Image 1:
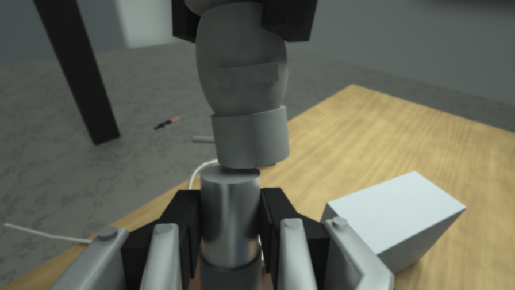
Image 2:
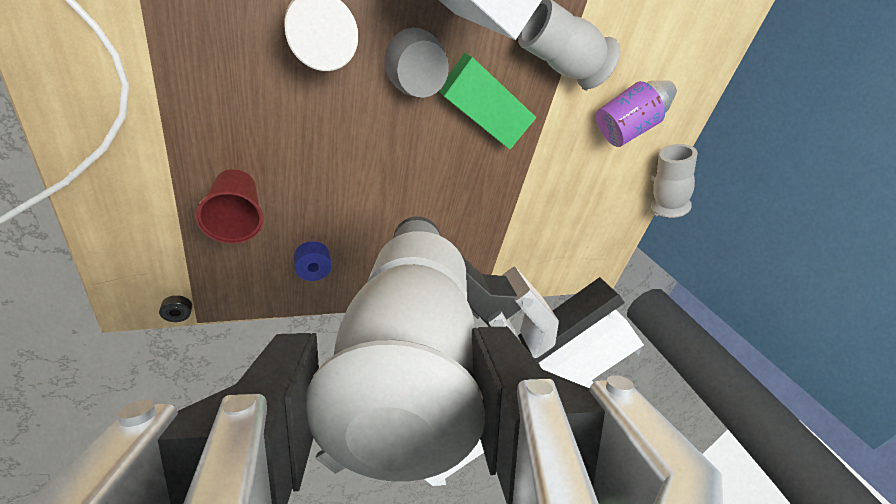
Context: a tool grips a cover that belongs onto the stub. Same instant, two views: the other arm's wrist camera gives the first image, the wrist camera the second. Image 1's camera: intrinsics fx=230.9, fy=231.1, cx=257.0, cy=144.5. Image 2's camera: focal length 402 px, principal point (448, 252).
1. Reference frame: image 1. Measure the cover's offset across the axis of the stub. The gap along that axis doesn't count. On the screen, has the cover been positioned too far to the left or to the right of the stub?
It has been positioned too far to the right.

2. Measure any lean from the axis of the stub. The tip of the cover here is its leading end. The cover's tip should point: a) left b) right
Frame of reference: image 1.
a

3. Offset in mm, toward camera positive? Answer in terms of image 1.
-11.9 mm

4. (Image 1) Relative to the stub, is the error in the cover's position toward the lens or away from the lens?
Away from the lens

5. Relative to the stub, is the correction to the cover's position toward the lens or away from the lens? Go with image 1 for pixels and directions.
Toward the lens
